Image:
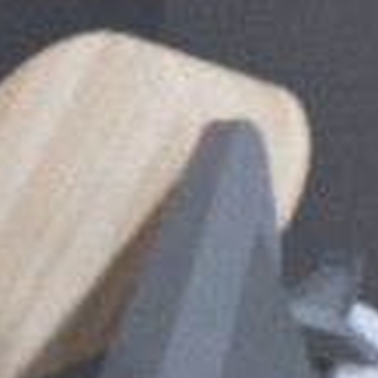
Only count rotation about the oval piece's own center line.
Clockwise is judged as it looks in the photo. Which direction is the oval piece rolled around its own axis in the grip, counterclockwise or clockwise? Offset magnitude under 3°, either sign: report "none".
clockwise
